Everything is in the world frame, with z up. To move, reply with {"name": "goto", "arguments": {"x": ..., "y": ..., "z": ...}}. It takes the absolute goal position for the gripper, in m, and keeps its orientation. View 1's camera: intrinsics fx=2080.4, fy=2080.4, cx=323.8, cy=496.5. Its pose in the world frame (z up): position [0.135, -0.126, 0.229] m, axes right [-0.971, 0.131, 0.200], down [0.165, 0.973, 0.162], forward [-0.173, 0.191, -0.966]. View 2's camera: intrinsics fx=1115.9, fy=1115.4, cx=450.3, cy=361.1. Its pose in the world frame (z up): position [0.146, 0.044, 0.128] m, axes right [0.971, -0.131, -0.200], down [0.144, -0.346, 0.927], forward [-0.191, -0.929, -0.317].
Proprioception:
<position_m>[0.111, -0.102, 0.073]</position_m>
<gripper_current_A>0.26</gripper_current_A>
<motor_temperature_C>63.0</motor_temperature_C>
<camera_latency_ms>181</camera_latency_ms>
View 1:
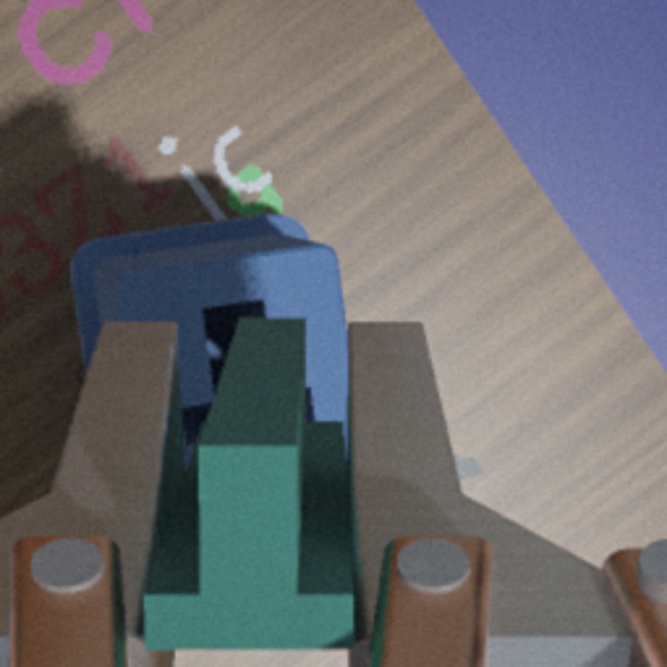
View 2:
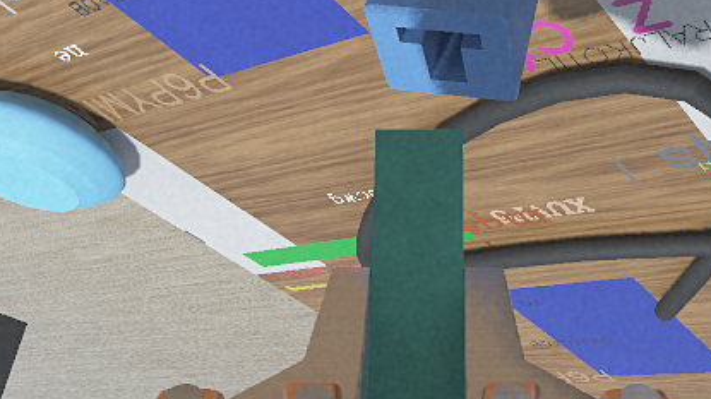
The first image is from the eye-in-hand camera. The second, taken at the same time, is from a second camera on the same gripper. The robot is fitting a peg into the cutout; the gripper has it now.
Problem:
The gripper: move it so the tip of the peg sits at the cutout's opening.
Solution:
{"name": "goto", "arguments": {"x": 0.111, "y": -0.102, "z": 0.056}}
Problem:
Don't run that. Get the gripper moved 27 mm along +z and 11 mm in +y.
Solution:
{"name": "goto", "arguments": {"x": 0.111, "y": -0.091, "z": 0.100}}
